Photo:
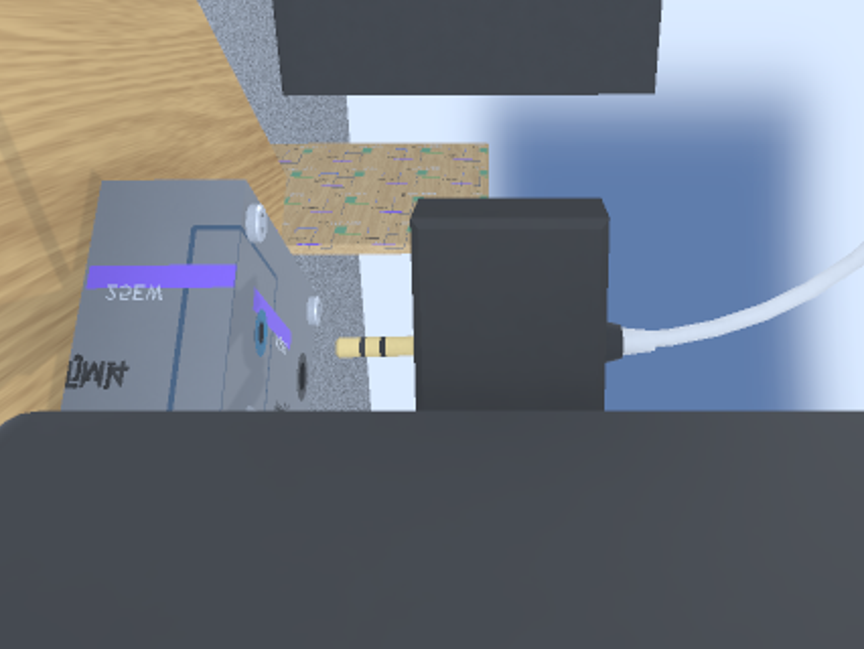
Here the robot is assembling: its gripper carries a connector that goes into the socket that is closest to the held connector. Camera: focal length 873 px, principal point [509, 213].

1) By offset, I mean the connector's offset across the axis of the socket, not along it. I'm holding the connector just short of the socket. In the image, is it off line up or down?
down
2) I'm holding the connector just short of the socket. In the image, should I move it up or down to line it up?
up
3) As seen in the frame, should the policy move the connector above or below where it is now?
Above
